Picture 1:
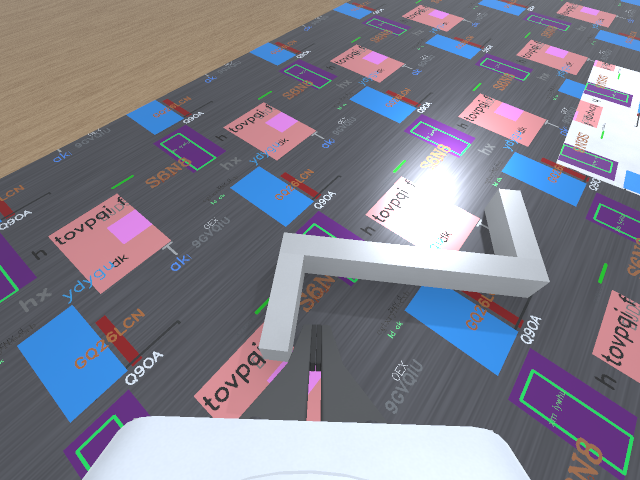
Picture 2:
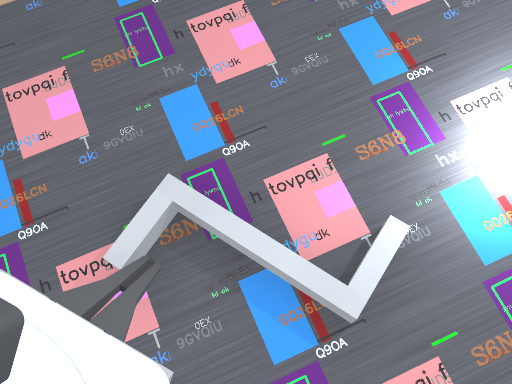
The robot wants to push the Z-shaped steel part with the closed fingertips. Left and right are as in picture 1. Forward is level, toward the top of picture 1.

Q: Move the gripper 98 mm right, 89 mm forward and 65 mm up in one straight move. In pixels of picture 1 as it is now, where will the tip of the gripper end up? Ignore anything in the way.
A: (508, 117)

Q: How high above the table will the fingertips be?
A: 81 mm

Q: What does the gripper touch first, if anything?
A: Nothing
